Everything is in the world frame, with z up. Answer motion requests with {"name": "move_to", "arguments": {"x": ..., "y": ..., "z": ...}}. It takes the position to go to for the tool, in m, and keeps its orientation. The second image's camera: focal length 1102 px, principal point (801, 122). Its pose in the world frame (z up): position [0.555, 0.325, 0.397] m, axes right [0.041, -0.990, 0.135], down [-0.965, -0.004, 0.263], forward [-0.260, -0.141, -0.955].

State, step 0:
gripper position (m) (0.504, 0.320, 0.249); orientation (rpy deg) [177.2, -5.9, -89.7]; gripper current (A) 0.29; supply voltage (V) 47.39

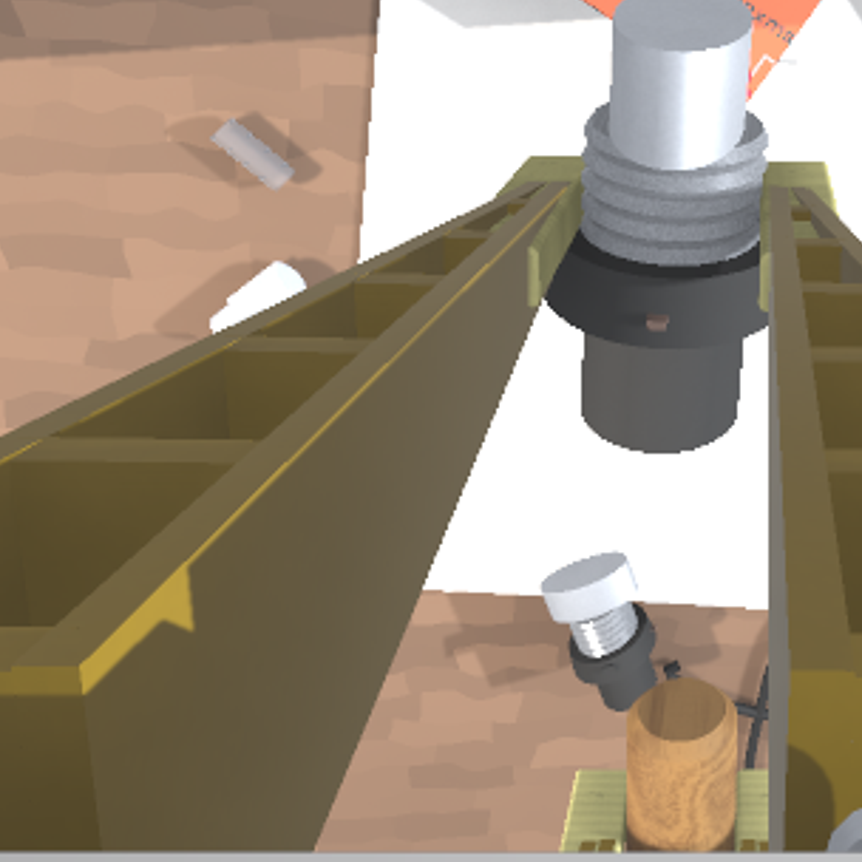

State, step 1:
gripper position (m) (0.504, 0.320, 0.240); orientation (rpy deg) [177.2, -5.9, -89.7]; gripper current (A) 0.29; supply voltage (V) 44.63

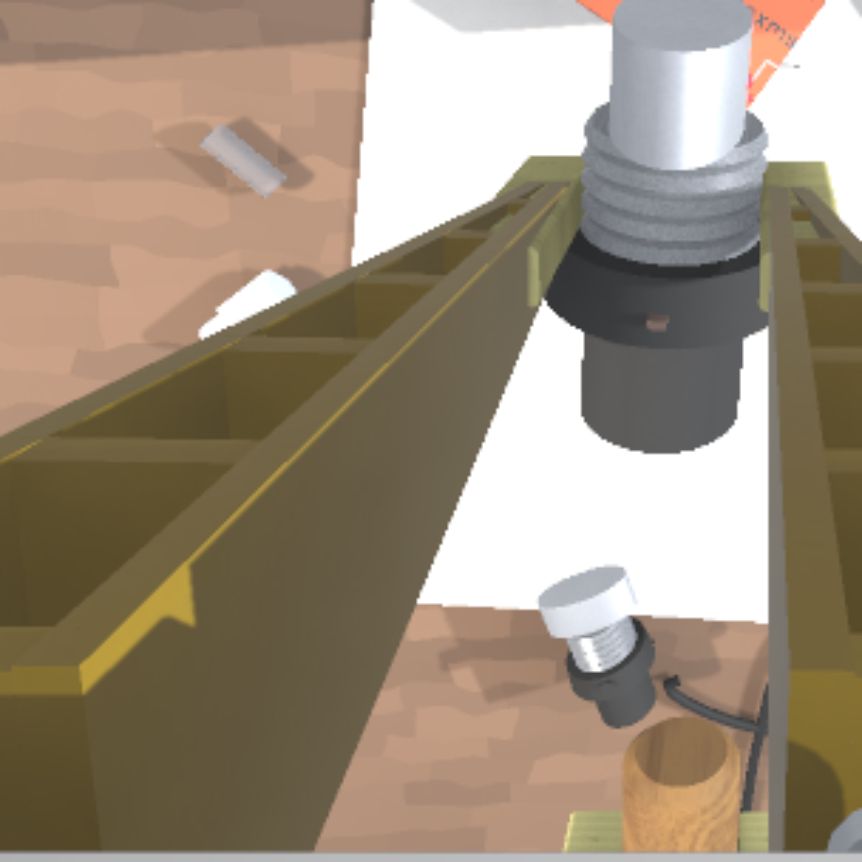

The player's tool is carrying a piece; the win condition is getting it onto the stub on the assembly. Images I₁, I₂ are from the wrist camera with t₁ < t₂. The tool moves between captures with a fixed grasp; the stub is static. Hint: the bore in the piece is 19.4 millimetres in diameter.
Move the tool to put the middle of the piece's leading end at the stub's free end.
{"name": "move_to", "arguments": {"x": 0.446, "y": 0.316, "z": 0.245}}

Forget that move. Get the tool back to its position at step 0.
{"name": "move_to", "arguments": {"x": 0.504, "y": 0.320, "z": 0.249}}
